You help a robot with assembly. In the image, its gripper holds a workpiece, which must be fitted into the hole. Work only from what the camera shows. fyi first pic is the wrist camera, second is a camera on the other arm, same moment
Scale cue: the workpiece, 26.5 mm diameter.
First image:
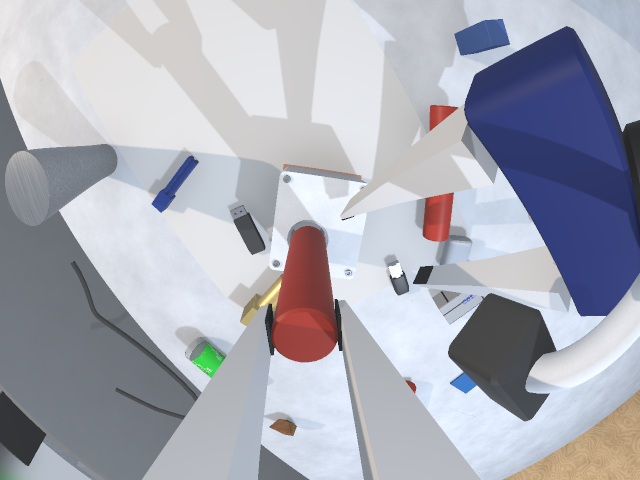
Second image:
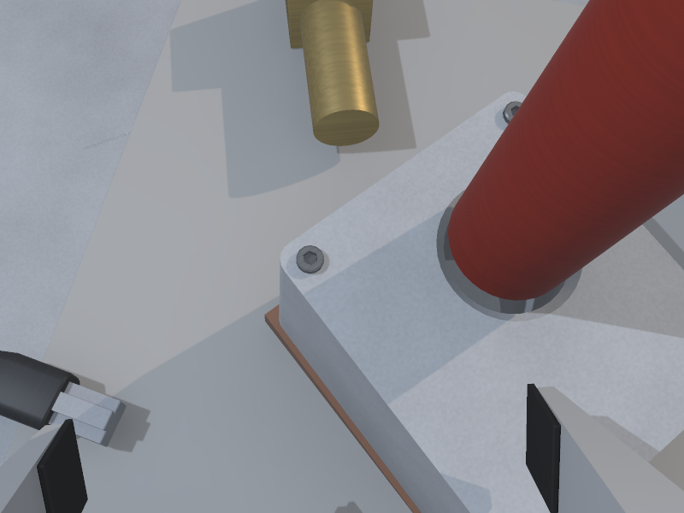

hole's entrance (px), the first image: [307, 239]
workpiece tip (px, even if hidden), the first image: [308, 242]
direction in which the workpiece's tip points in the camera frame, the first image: [-0.02, -0.29, 0.96]
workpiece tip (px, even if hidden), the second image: [509, 240]
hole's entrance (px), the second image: [510, 247]
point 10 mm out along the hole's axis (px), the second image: [525, 232]
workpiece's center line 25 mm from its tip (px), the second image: [555, 191]
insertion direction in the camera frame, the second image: [-0.09, 0.30, 0.95]
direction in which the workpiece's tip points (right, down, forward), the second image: [-0.10, 0.31, 0.94]
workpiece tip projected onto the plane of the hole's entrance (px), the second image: [505, 244]
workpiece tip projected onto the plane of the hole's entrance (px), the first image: [308, 241]
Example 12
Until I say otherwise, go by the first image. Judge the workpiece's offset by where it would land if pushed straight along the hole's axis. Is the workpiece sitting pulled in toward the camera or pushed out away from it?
Pushed out away from the camera, 1.3 mm.
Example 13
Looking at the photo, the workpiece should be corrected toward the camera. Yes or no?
Yes
